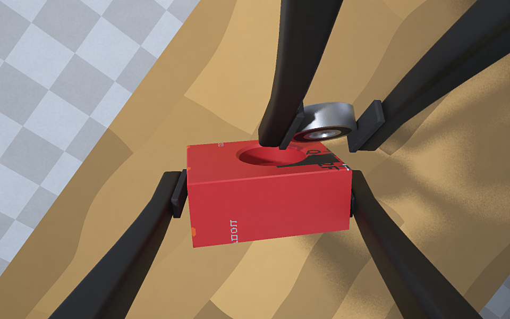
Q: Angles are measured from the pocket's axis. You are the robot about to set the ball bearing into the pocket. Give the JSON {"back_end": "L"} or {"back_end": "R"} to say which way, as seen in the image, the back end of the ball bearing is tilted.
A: {"back_end": "L"}
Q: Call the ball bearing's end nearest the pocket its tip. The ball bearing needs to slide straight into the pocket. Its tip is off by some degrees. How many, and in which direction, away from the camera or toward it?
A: 28 degrees, toward the camera.
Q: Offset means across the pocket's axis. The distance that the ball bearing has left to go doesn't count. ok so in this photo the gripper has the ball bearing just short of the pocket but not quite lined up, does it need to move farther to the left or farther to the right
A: farther to the left
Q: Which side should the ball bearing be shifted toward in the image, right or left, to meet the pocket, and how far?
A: Left, 15 mm
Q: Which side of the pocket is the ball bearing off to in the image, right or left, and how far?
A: Right, 15 mm
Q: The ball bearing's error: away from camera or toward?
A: Toward the camera.
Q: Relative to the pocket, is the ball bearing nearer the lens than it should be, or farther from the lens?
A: Nearer
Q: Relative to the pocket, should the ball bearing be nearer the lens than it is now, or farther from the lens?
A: Farther
